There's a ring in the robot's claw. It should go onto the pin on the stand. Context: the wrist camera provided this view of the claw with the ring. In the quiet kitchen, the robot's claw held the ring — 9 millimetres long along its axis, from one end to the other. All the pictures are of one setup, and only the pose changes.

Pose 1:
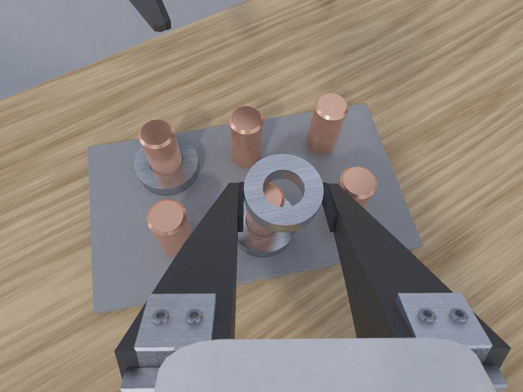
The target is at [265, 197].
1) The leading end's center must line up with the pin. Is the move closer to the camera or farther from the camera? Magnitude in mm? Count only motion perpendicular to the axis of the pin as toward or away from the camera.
closer, 1.5 mm
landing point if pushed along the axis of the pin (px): [282, 197]
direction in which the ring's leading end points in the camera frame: [-0.03, 0.43, 0.90]

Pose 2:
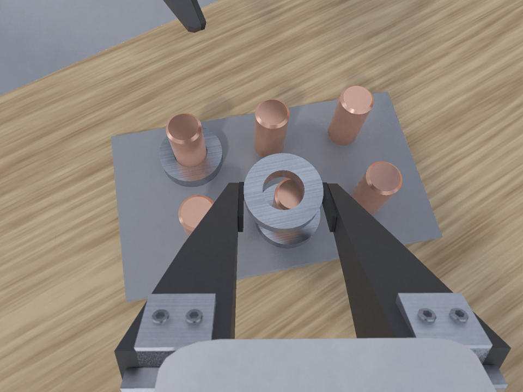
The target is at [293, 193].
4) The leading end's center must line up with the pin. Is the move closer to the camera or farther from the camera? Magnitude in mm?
farther, 3.5 mm
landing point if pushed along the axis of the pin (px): [281, 198]
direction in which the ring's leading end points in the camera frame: [-0.01, 0.31, 0.95]

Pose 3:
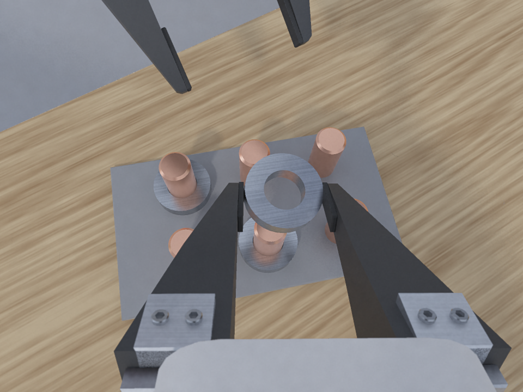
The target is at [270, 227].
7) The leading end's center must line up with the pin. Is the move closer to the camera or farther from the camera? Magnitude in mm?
closer, 6.5 mm
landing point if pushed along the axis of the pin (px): [276, 216]
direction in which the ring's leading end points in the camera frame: [-0.13, 0.32, 0.94]

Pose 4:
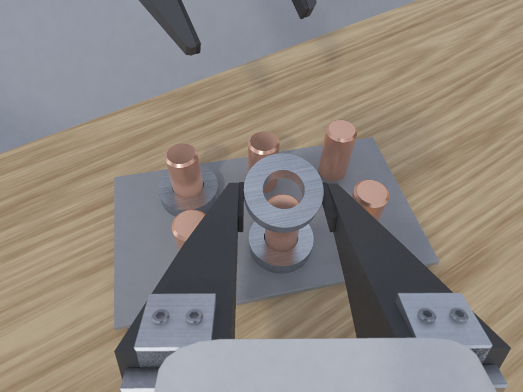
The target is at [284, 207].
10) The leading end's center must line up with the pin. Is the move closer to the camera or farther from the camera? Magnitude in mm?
farther, 1.7 mm
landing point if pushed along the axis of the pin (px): [281, 209]
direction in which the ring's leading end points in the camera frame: [-0.03, 0.35, 0.94]

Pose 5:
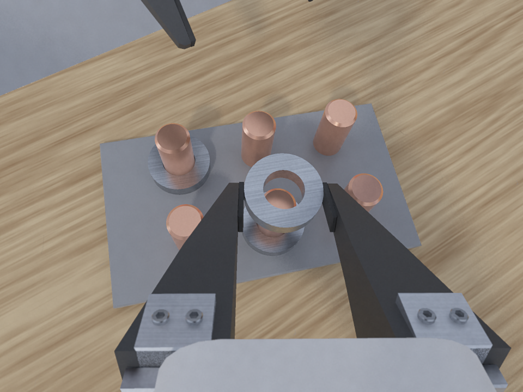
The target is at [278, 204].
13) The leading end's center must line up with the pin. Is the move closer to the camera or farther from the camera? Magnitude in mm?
closer, 0.2 mm
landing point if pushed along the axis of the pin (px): [279, 204]
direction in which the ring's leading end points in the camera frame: [-0.06, 0.35, 0.93]

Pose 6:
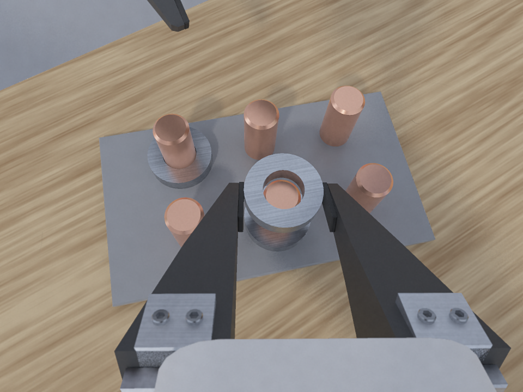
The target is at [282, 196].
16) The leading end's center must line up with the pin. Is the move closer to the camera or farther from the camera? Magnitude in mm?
0.0 mm
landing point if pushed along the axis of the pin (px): [282, 196]
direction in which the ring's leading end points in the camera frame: [-0.03, 0.35, 0.94]

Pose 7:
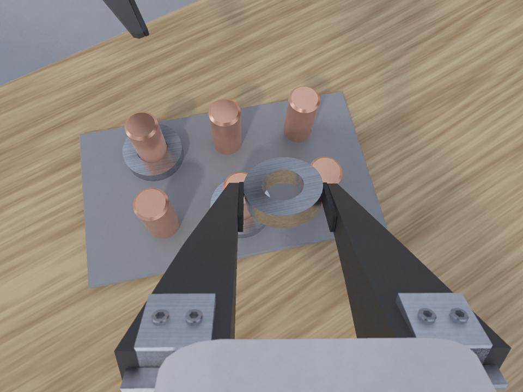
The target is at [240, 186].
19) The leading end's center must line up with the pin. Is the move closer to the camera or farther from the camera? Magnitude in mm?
farther, 10.7 mm
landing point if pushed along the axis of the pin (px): [280, 210]
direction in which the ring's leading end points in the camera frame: [0.07, 0.66, 0.74]

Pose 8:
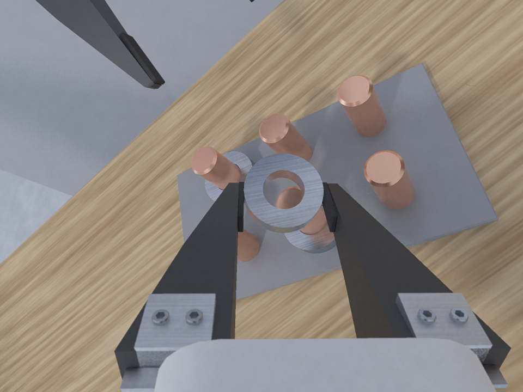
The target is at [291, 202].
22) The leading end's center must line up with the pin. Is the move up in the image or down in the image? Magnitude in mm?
up, 0.2 mm
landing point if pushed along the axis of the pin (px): [291, 203]
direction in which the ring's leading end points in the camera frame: [-0.03, 0.35, 0.94]
